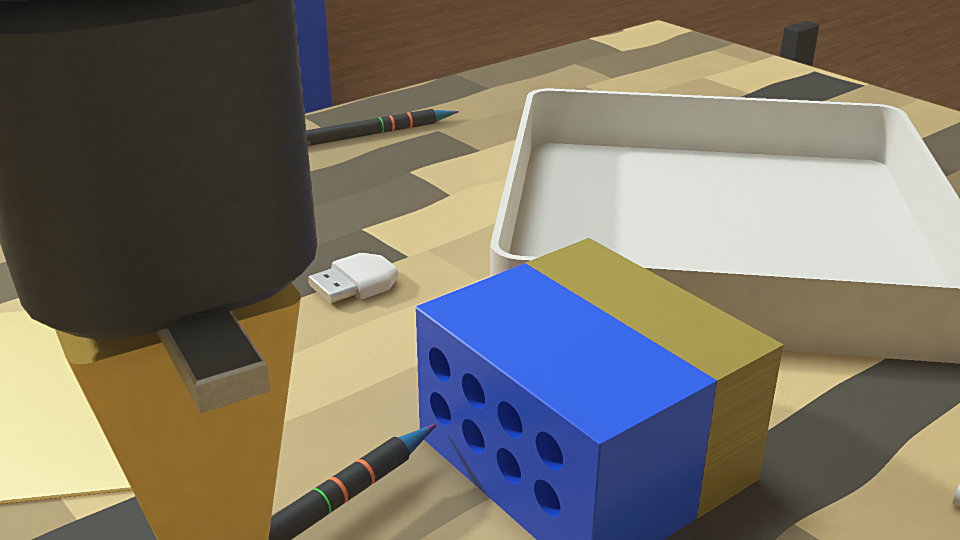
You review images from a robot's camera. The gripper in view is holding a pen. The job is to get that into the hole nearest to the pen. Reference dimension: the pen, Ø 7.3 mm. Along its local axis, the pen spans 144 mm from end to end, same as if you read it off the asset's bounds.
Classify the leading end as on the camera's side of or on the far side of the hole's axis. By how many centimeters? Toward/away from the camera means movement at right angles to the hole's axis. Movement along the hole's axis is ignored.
Far side, 0.32 cm

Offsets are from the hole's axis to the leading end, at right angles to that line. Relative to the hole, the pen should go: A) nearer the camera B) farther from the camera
A

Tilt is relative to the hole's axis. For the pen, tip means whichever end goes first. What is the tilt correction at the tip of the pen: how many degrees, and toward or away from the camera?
8° toward the camera

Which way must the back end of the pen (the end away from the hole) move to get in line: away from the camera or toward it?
Away from the camera

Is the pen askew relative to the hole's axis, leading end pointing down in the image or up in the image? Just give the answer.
Up

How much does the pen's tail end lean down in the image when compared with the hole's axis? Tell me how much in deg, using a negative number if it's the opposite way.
7
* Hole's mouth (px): [440, 408]
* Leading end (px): [435, 424]
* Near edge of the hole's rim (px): [447, 405]
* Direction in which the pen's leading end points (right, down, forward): [0.66, -0.36, 0.66]
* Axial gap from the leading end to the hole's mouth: 0.17 cm
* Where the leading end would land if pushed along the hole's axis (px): [440, 422]
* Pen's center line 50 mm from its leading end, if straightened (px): [271, 502]
